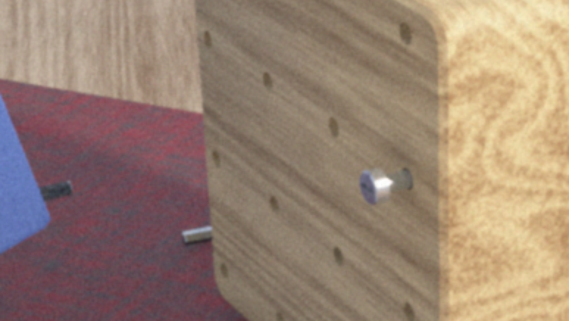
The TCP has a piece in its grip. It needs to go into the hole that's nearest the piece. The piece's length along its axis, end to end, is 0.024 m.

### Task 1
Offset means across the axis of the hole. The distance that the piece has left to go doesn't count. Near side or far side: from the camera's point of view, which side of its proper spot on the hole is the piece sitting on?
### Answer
Far side
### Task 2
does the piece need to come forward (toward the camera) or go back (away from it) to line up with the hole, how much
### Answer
forward, 5.9 mm
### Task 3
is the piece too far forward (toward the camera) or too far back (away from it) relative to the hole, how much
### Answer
too far back, 5.9 mm
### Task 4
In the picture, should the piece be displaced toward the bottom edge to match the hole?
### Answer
Yes
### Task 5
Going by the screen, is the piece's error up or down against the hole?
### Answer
The error is up on the screen.
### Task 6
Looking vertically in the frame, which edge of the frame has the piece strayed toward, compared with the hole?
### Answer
The top edge
